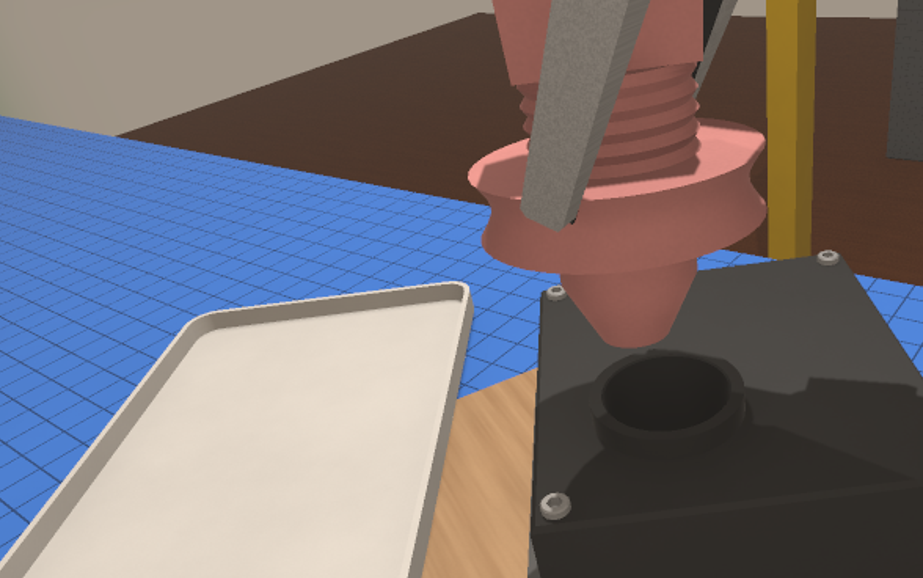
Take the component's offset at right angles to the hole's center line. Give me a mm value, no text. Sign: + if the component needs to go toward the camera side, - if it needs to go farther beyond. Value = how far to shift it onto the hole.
-3.6
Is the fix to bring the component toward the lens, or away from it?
Away from the lens, 3.6 mm.
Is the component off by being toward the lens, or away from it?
Toward the lens, 3.6 mm.
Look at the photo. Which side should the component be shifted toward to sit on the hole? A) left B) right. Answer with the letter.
B
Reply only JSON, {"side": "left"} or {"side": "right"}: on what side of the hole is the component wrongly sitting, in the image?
{"side": "left"}
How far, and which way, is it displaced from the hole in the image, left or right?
5.5 mm left
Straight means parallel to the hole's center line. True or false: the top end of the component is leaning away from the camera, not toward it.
True
